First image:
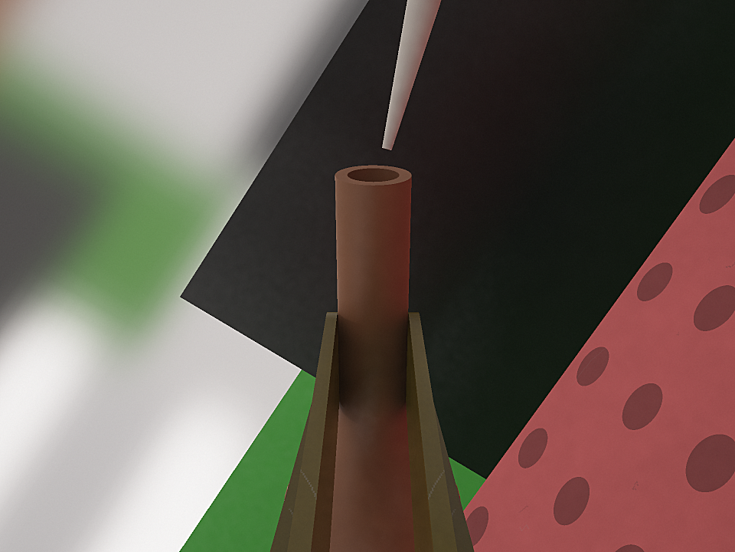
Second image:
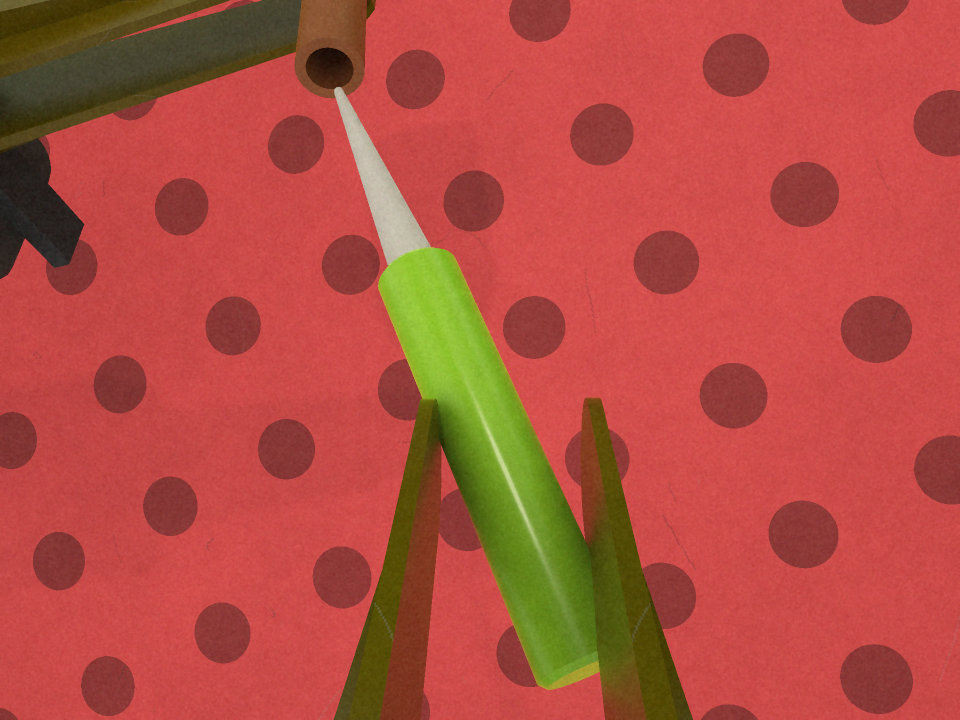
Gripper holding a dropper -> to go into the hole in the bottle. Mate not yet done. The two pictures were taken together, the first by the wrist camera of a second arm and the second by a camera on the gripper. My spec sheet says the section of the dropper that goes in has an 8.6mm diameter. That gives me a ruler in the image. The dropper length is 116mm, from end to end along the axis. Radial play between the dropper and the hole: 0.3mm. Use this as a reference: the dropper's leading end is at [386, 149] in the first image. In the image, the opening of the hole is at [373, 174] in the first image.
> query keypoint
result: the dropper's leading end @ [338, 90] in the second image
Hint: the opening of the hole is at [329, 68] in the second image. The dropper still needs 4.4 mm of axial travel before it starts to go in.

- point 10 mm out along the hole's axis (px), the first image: [373, 117]
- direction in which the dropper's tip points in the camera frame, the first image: [-0.24, 0.96, 0.14]
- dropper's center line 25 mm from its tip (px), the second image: [378, 183]
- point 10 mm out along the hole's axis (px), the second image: [327, 99]
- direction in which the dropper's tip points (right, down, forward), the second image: [-0.37, -0.81, 0.45]
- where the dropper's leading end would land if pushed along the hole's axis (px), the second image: [338, 77]
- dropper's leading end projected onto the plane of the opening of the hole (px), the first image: [386, 173]
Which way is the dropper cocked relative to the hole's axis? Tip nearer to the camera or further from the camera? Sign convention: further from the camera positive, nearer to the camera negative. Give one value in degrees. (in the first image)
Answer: -15
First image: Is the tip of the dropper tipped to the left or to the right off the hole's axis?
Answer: left
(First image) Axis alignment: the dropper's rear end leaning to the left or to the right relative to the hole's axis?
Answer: right
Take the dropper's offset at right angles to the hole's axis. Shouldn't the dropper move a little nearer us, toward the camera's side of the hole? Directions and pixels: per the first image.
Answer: Yes
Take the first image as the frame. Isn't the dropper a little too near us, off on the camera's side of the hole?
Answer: No
